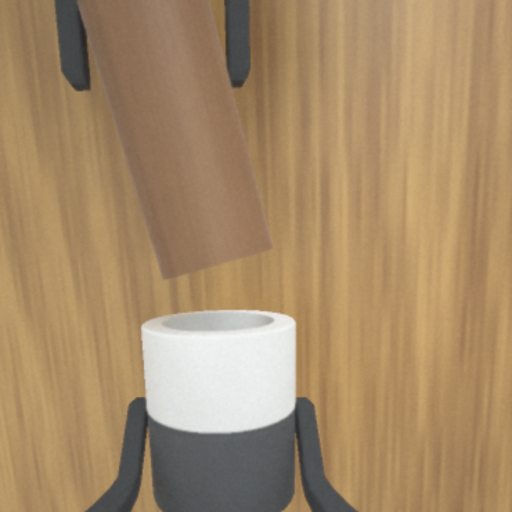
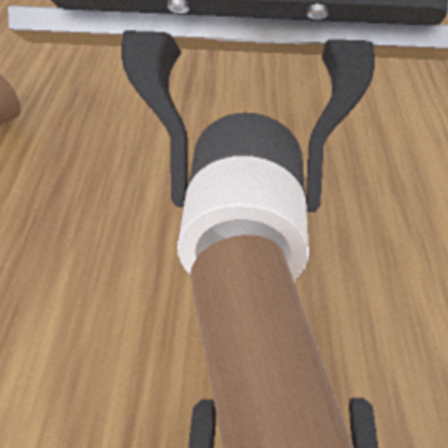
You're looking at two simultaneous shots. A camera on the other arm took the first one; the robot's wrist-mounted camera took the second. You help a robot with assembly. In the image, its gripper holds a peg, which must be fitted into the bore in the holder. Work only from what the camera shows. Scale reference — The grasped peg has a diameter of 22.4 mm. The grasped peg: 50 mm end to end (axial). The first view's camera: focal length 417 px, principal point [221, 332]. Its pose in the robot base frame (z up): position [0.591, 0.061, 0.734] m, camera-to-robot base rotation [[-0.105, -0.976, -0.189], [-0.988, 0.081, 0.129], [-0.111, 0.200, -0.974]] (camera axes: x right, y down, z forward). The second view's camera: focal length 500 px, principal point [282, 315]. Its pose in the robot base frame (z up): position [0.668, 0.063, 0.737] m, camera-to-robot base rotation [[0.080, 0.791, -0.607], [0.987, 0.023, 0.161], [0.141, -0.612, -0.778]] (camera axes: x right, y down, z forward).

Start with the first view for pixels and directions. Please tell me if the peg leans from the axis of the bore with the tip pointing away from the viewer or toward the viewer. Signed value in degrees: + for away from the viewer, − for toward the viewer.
-1

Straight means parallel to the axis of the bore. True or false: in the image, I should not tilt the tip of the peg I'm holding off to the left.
False

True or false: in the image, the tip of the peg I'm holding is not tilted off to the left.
True

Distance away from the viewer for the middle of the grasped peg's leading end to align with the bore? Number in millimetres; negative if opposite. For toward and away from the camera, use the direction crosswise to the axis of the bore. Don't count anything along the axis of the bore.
7.9

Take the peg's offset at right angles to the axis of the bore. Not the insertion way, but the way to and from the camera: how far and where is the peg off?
7.9 mm too close to the camera
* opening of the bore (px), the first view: [218, 320]
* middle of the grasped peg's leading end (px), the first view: [217, 264]
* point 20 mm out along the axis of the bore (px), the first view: [215, 227]
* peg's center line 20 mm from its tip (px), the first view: [188, 160]
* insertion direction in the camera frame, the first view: [0.03, 0.98, 0.19]
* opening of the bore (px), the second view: [243, 255]
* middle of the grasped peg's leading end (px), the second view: [238, 270]
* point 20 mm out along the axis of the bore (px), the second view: [240, 317]
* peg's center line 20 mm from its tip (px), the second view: [258, 341]
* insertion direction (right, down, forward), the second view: [-0.01, -0.79, 0.61]
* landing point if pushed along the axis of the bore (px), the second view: [241, 233]
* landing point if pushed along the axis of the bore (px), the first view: [219, 327]

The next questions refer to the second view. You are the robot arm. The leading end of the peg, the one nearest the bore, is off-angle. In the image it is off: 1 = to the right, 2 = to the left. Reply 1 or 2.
2

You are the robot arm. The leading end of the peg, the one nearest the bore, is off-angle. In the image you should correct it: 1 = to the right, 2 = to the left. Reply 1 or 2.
1
